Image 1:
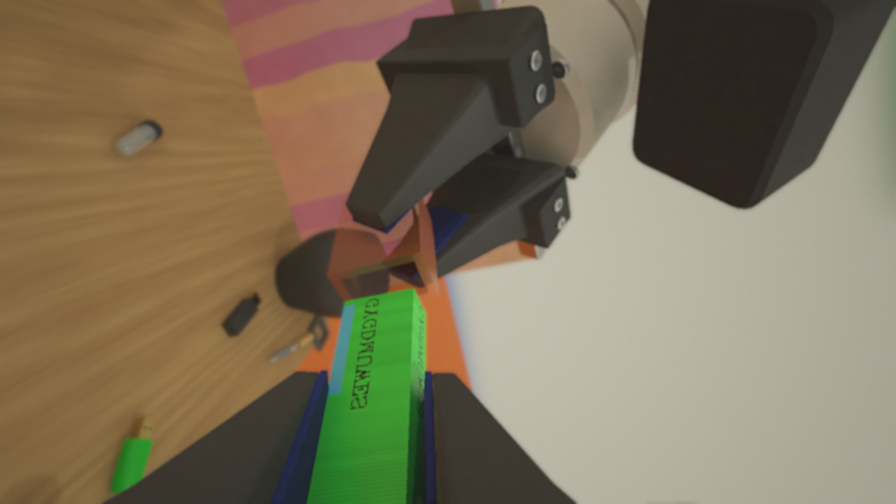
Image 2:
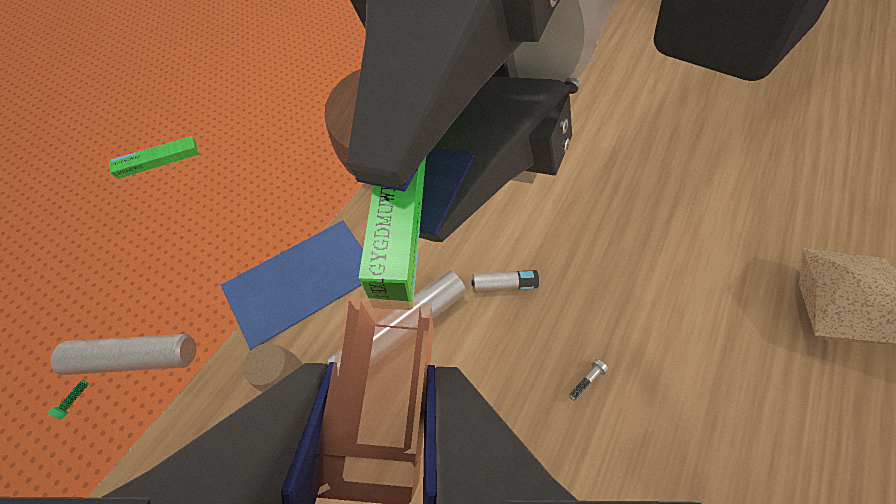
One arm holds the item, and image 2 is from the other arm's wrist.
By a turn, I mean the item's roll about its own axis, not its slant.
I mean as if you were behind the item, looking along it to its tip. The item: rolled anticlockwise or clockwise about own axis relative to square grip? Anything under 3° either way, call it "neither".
anticlockwise
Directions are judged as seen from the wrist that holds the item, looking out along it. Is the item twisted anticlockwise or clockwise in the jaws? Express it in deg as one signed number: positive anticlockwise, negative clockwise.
19
